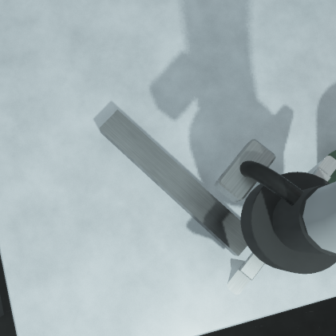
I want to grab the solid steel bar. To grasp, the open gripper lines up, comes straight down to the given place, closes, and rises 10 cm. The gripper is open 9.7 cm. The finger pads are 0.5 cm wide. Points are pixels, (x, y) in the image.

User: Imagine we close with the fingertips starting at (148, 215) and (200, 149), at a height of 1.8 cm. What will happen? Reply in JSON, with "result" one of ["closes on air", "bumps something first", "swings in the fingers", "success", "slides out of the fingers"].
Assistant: {"result": "success"}
